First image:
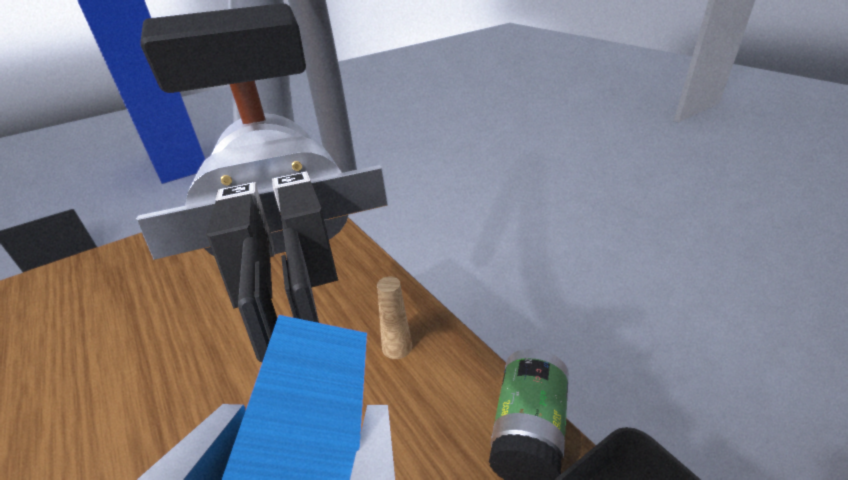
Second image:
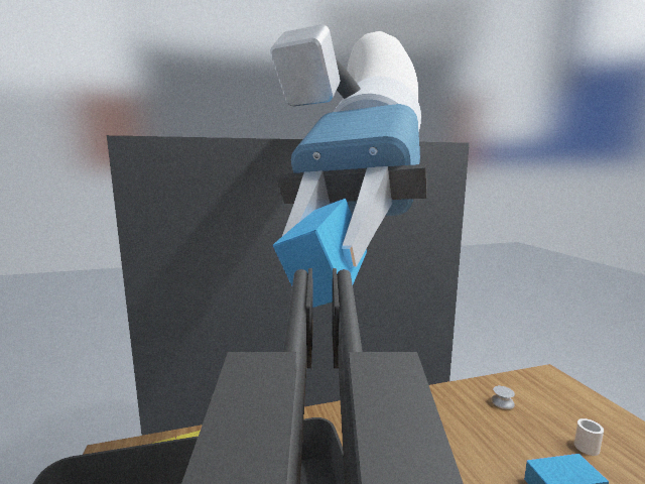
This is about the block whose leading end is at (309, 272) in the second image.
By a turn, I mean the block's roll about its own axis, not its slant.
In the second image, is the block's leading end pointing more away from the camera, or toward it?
toward
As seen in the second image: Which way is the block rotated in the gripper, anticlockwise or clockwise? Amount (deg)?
anticlockwise, 17.4°
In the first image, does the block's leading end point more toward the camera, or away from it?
away
